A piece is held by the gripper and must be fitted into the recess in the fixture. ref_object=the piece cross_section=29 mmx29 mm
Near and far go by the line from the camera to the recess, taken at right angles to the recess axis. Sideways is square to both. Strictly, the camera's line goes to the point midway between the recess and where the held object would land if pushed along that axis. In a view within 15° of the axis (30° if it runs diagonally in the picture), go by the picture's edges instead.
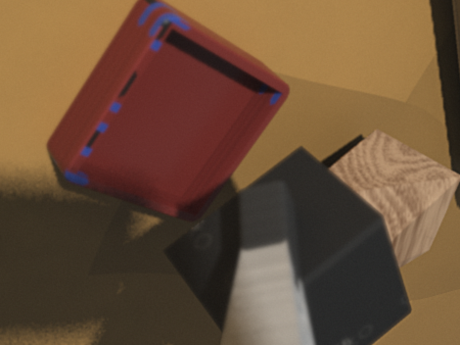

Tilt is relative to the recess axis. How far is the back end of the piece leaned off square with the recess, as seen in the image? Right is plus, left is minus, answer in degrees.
2°
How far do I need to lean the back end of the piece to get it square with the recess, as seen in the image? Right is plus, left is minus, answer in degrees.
-2°
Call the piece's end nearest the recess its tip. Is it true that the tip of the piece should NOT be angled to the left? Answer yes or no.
yes
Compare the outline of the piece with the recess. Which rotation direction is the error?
Clockwise
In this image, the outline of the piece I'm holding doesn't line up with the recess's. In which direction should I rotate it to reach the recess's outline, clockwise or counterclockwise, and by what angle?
Counterclockwise, 27°.
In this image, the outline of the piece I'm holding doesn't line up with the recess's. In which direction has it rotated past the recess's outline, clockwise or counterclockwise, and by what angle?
Clockwise, 27°.
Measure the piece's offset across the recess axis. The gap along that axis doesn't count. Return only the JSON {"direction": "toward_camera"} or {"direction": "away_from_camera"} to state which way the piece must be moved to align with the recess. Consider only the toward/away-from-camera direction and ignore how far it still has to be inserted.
{"direction": "toward_camera"}
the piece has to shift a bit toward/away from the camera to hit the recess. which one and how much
toward, 9 mm
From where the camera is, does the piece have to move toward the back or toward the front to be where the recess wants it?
front
